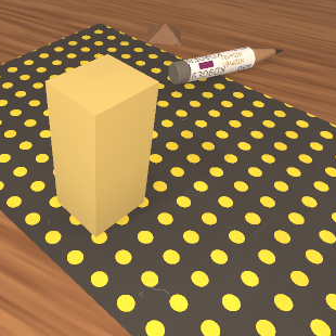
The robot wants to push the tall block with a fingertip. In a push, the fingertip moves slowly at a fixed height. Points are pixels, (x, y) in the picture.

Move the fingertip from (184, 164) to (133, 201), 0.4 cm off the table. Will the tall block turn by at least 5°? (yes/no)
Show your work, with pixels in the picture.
In the picture, it goes mostly left.
The center of mass is at (101, 149). Projected to the push's height, it's at (100, 196).
The push's line passes below the center of mass.
Pushing left, below the center of mass, turns it clockwise.
Answer: yes
